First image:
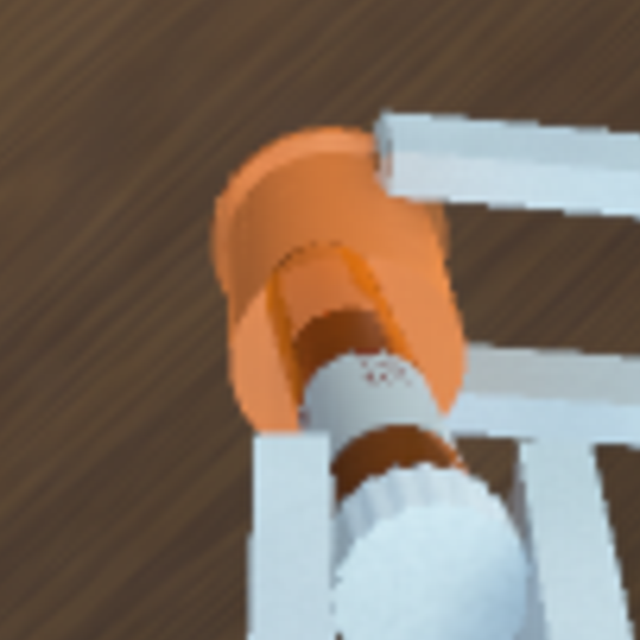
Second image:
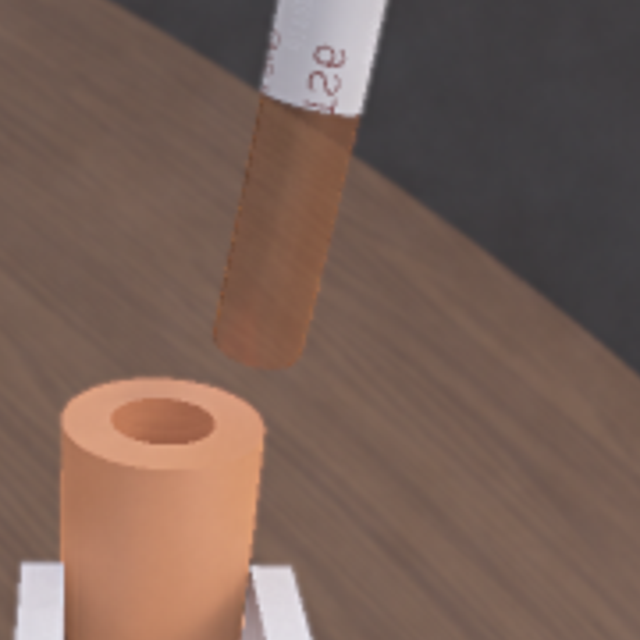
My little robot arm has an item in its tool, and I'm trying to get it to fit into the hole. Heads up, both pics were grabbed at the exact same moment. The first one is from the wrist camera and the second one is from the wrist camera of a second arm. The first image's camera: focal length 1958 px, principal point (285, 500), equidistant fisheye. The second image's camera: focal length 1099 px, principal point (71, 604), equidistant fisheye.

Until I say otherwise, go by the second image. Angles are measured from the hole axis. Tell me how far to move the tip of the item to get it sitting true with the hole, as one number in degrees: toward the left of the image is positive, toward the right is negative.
-6.9°
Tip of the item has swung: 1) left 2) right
1
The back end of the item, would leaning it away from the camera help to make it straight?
Yes
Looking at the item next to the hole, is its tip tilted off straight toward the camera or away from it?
Its tip is tilted off away from the camera.
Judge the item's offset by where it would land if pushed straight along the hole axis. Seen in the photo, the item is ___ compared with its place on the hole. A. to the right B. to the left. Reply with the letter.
A
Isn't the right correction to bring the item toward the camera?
Yes
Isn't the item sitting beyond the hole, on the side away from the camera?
Yes
